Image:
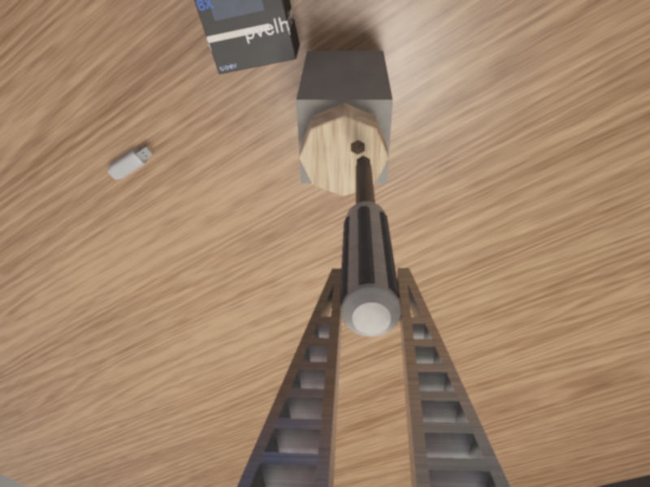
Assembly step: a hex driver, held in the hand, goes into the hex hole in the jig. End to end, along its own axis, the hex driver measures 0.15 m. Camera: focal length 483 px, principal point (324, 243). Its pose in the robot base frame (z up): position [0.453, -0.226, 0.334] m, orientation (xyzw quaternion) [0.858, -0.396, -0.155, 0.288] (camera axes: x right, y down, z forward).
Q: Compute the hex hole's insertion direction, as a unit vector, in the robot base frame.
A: [0.00, 0.00, -1.00]
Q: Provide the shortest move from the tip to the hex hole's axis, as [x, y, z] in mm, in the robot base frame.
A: [1.7, 5.4, 0.0]
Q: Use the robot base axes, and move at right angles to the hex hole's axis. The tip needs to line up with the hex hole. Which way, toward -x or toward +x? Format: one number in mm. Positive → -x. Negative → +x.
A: -1.7
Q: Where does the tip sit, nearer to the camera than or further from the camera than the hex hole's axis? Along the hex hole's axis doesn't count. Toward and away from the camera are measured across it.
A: Further
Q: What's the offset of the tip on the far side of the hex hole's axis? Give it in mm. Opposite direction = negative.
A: 5.0
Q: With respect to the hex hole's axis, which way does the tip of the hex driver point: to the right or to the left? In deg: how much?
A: 0.1° right
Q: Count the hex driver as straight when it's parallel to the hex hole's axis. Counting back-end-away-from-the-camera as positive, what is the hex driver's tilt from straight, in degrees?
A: -12.2 degrees
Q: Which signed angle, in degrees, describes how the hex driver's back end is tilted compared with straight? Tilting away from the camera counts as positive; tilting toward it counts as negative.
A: -12.2°
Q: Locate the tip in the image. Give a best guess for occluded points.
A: (363, 162)
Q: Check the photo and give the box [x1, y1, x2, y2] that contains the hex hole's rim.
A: [350, 140, 365, 154]
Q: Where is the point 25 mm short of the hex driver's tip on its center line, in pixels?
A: (363, 176)
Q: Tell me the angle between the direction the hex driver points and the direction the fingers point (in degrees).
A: 10.8
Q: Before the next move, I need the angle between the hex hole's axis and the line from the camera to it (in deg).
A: 26.9
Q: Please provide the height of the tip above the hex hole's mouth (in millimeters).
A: 9.0
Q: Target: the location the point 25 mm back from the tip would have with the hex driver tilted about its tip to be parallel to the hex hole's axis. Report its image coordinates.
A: (364, 186)
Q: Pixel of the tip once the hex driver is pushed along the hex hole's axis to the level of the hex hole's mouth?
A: (362, 155)
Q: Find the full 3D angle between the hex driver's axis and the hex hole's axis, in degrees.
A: 12.2
